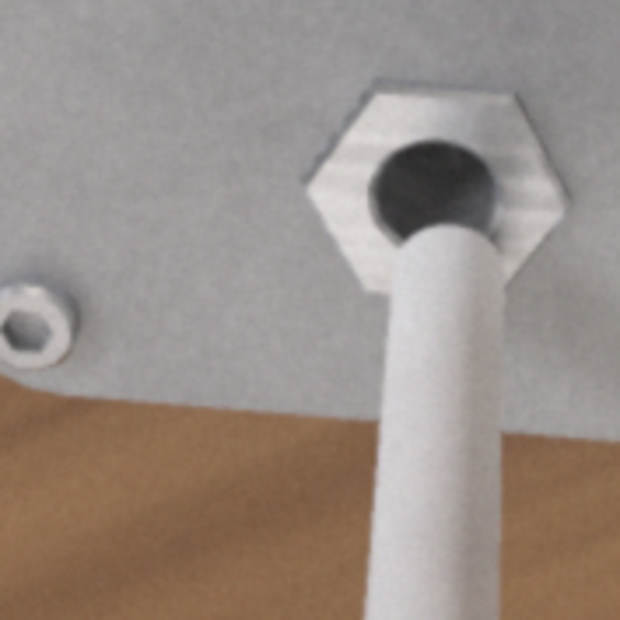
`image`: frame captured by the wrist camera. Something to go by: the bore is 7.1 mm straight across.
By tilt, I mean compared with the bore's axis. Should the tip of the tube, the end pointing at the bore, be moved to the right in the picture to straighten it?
Yes

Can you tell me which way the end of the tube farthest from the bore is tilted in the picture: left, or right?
Right

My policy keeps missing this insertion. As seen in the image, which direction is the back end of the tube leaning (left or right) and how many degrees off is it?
Right, 2 degrees

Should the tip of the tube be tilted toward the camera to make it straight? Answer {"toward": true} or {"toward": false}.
{"toward": false}

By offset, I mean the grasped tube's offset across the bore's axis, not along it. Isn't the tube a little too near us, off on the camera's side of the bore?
No

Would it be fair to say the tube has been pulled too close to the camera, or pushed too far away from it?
pushed

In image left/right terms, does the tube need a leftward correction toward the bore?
Yes

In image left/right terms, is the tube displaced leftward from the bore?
No
